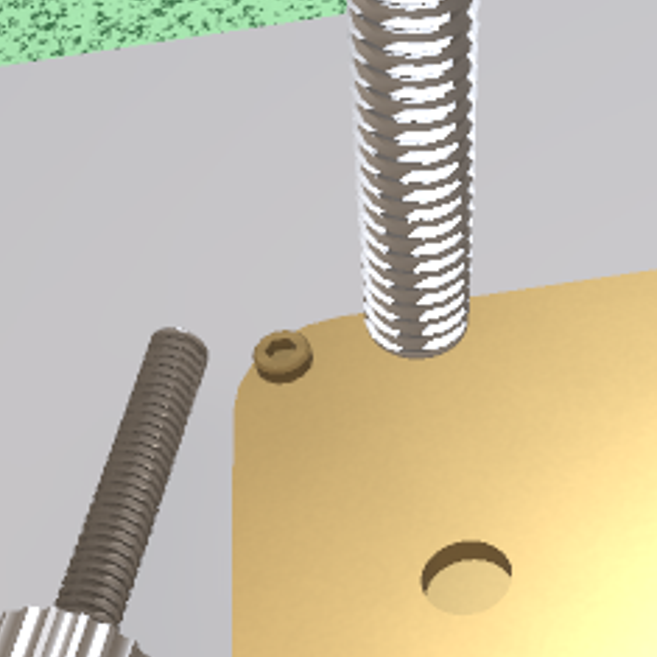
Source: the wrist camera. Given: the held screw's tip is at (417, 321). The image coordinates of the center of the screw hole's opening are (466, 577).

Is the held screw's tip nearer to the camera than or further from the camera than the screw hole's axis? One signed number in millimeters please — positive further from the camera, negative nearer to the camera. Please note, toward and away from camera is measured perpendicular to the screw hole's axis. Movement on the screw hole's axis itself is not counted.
0.2

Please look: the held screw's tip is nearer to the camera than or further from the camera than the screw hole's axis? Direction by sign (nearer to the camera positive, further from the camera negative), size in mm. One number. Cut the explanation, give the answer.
-0.2

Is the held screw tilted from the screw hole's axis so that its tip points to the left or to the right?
left

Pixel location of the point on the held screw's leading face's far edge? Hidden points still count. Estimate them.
(410, 283)

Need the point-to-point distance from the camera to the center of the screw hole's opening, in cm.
14.0 cm

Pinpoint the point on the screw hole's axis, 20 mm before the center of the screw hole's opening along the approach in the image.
(438, 431)

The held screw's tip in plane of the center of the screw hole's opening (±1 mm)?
no

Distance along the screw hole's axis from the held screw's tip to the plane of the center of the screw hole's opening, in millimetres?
31.9 mm

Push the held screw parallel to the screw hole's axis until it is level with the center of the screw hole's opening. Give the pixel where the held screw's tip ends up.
(466, 575)

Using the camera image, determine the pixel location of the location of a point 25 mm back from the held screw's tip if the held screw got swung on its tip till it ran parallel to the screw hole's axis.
(357, 15)
